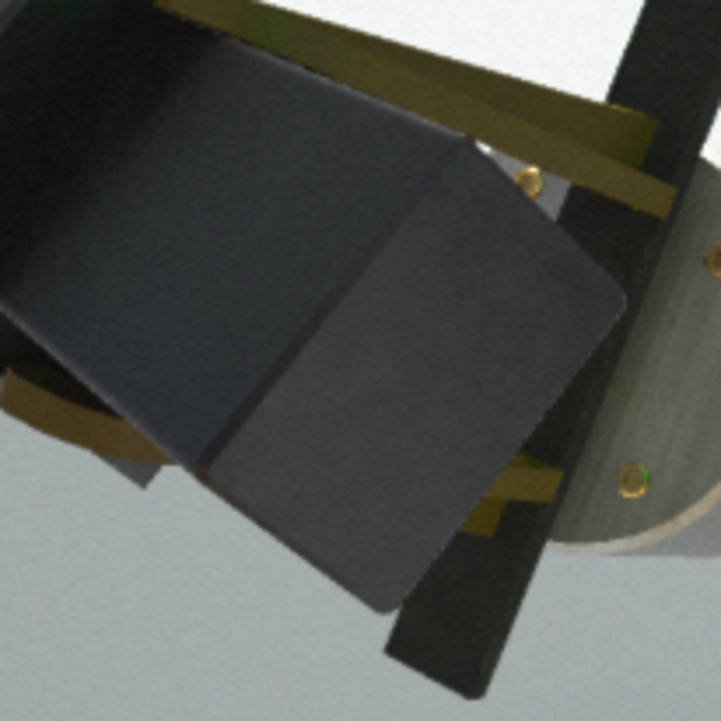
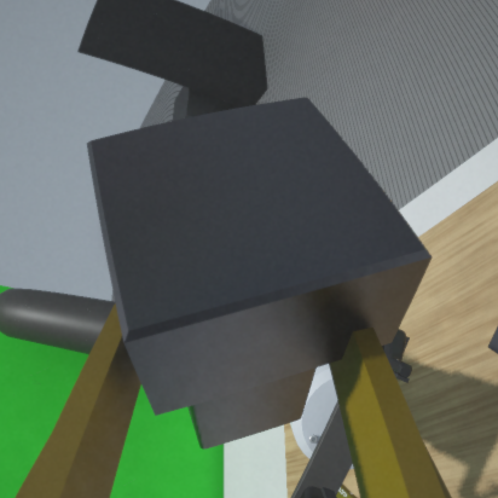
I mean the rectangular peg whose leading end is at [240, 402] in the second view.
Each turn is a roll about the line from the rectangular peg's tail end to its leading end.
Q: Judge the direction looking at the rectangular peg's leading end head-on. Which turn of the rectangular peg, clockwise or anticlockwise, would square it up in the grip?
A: anticlockwise
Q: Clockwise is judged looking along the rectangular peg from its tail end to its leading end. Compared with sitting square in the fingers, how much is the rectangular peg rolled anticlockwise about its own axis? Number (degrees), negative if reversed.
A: 19.0
